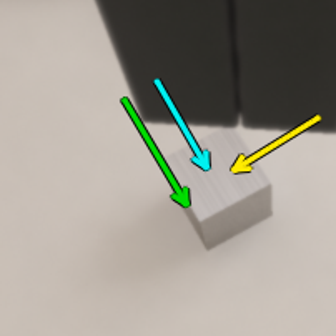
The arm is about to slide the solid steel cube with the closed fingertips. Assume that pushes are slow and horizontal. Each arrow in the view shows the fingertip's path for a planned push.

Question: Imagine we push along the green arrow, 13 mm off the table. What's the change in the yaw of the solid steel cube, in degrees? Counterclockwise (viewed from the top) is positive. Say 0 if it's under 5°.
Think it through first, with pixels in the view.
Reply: The push goes from (124, 99) to (186, 204).
In the view, it goes mostly down.
The center of mass is at (219, 188).
The push's line passes left of the center of mass.
Pushing down, left of the center of mass, turns it counterclockwise.
Answer: 55
